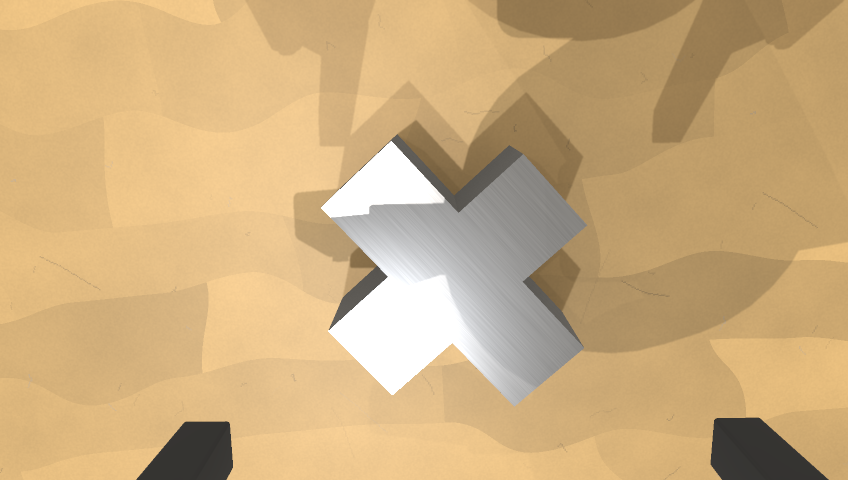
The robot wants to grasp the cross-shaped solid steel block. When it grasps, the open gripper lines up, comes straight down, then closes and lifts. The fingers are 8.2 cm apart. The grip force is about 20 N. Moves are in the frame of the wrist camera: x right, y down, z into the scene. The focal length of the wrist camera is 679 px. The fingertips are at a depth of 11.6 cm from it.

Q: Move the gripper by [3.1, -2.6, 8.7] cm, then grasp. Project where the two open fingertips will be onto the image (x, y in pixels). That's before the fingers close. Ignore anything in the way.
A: [418, 269] and [693, 267]

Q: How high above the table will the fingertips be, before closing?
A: 1.0 cm

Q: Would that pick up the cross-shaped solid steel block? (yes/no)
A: no

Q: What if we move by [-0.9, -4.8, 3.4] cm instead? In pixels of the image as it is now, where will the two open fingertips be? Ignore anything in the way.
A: [232, 182] and [603, 178]

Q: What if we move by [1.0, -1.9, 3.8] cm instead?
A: [323, 312] and [686, 309]

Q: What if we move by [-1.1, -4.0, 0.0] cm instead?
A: [165, 214] and [645, 210]

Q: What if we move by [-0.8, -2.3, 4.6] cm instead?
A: [253, 289] and [596, 286]

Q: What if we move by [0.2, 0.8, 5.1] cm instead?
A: [299, 415] and [633, 413]
